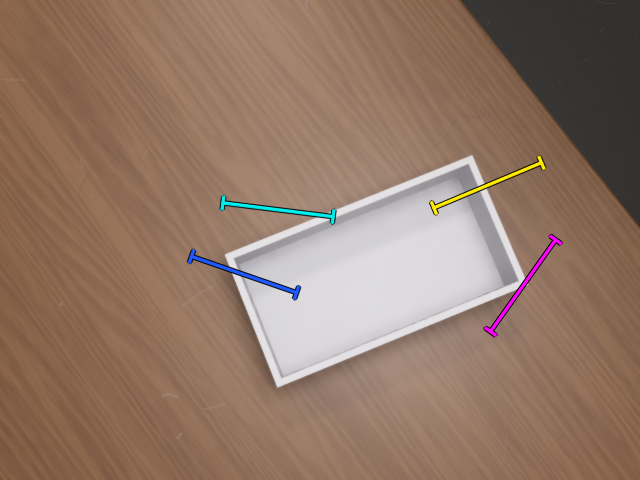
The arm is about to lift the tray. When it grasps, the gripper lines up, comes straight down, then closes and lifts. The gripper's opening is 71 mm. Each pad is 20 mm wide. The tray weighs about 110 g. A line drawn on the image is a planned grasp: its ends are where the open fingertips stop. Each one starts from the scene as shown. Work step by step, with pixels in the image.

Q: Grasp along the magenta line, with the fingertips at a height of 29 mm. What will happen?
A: Open fingertips: (490, 331) and (555, 239)
Way in: clear.
The fingers overlap it by 18 mm from their tips.
They meet a corner or a slope.
That's too steep for friction to hold.
Answer: It slips out as the fingers close.

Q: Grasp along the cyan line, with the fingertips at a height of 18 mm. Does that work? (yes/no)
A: Open fingertips: (222, 202) and (333, 216)
Way in: a finger hits the tray at (348, 212).
Answer: no

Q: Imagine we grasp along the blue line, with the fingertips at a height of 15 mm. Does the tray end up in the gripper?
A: Open fingertips: (191, 256) and (296, 292)
Way in: clear.
The fingers overlap it by 33 mm from their tips.
Width at the pads: 17 mm
Once gripped, the pads press on it about 15° from head-on.
Weight: about 110 g
Center of mass: (373, 273), 85 mm horizontally from the middle of where it's gripped
The pads can hold that.
Answer: Yes
